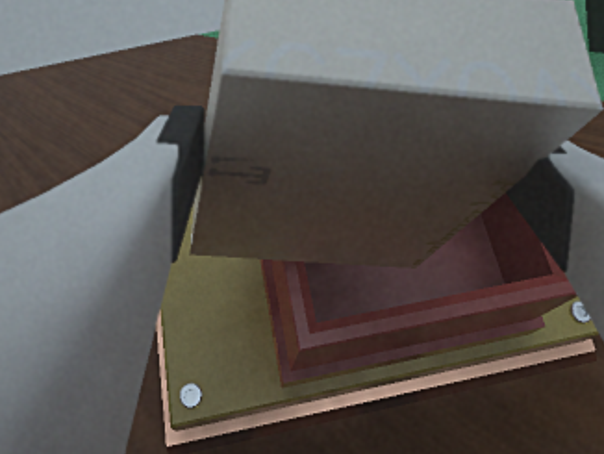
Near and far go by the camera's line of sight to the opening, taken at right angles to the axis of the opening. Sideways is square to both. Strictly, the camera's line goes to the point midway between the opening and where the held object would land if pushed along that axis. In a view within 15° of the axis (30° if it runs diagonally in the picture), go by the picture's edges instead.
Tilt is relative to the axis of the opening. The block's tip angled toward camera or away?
toward
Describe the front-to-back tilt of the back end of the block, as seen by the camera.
Leaning away from the camera
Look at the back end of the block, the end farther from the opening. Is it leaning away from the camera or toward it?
Away
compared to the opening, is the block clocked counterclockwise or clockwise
clockwise
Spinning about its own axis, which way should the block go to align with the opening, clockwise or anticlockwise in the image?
It should go anticlockwise.
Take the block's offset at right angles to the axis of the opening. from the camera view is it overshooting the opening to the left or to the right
to the left
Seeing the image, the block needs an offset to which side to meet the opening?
The right
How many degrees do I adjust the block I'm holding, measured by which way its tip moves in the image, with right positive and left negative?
5°
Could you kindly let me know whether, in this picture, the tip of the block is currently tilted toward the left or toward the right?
The tip is tilted toward the left.
